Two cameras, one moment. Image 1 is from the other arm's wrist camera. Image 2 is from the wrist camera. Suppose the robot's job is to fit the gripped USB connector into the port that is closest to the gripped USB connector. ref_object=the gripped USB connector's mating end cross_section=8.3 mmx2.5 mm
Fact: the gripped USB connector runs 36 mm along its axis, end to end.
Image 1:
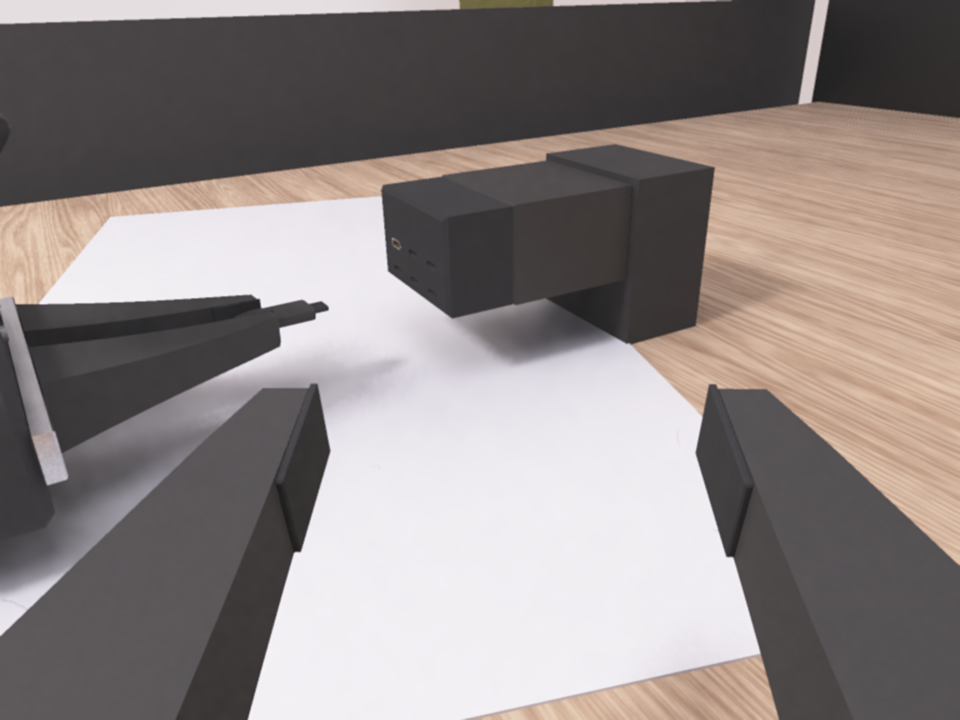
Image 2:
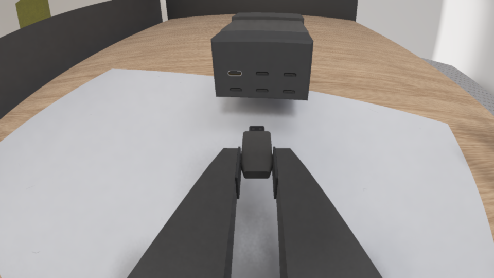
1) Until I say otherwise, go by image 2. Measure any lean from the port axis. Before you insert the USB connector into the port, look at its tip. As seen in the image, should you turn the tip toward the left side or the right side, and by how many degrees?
The right side, 5 degrees
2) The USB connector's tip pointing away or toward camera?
away
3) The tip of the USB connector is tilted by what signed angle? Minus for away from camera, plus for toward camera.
-2°
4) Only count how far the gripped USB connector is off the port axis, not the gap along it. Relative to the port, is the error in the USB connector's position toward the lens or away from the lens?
Away from the lens
